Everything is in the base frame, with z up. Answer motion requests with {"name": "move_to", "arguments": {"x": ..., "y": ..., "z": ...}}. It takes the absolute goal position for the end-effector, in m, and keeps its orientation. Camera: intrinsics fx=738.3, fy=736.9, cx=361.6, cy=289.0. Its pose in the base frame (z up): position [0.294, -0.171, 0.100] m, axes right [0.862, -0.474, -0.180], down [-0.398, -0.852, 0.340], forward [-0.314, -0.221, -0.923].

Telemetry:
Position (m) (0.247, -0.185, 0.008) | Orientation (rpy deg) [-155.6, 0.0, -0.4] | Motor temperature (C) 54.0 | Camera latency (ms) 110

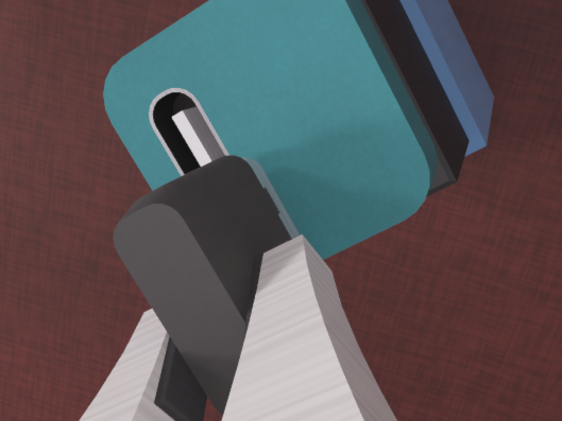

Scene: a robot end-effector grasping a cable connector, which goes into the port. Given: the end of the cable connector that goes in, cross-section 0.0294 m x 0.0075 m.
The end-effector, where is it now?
(0.247, -0.185, 0.008)
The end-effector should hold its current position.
{"name": "move_to", "arguments": {"x": 0.247, "y": -0.185, "z": 0.008}}
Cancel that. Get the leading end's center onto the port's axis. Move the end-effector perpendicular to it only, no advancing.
{"name": "move_to", "arguments": {"x": 0.241, "y": -0.171, "z": 0.008}}
